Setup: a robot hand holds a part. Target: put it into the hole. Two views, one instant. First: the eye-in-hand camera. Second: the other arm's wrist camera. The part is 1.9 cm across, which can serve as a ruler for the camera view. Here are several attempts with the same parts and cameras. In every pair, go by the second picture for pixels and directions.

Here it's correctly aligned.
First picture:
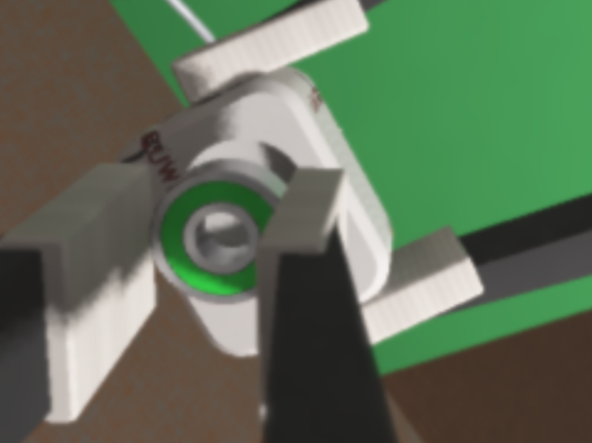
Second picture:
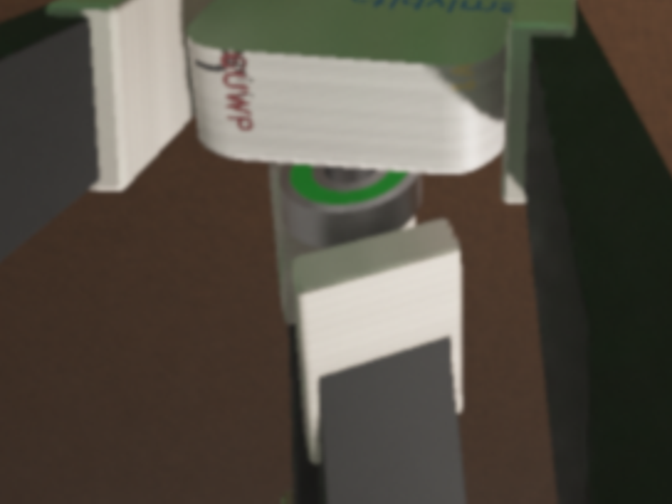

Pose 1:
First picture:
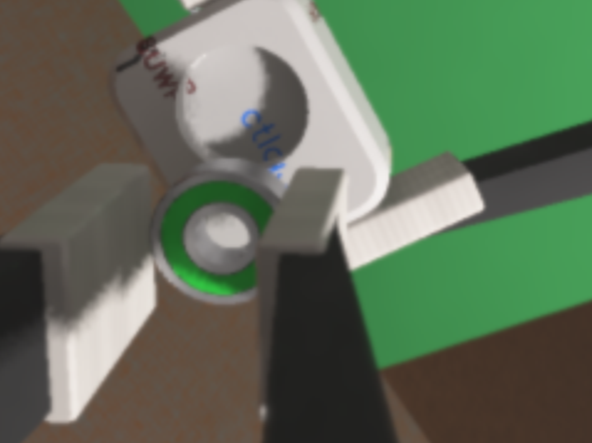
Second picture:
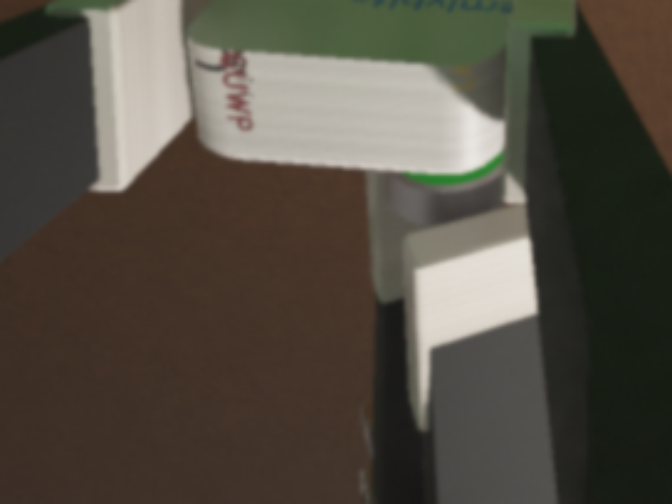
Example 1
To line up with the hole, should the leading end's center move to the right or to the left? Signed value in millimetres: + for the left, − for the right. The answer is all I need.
13.9
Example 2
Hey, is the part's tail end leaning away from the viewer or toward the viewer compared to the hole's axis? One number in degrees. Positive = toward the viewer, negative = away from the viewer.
0
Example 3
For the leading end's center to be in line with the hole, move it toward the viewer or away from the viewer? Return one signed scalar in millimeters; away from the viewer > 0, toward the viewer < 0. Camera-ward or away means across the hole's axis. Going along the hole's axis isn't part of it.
-2.6
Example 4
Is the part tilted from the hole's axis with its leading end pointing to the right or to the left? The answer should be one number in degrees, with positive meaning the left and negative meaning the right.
1
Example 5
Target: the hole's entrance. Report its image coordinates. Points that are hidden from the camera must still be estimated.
x=347, y=105

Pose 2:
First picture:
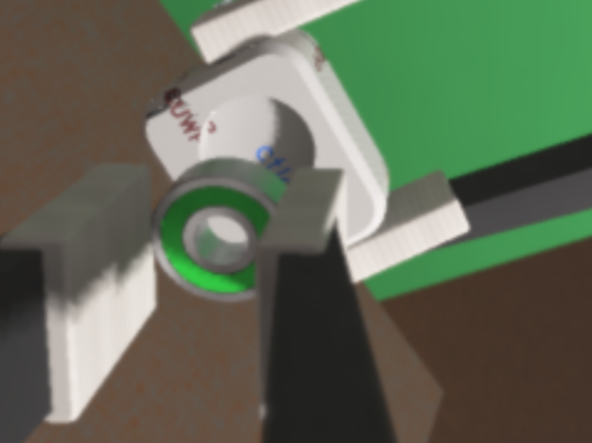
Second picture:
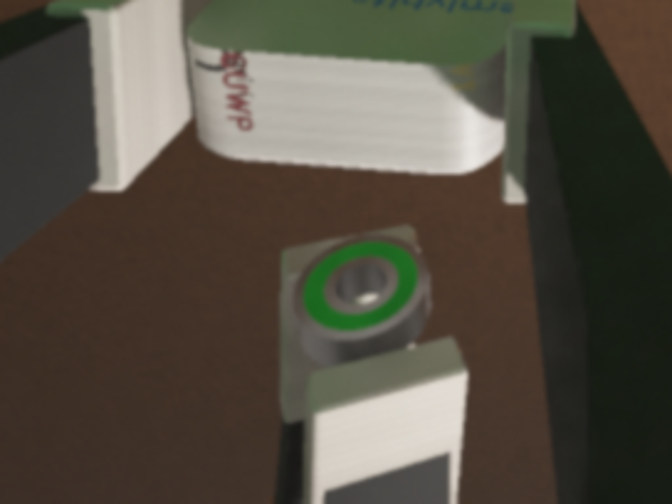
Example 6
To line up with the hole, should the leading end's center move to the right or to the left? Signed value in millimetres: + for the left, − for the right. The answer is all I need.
0.5
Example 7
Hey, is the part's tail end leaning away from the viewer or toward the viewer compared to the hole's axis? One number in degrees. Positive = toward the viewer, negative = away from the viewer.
-4
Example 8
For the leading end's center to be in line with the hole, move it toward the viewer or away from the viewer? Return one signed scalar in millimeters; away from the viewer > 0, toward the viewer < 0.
1.7
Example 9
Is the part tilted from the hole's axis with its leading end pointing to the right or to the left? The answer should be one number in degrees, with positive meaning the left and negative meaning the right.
3
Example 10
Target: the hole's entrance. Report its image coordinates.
x=347, y=105
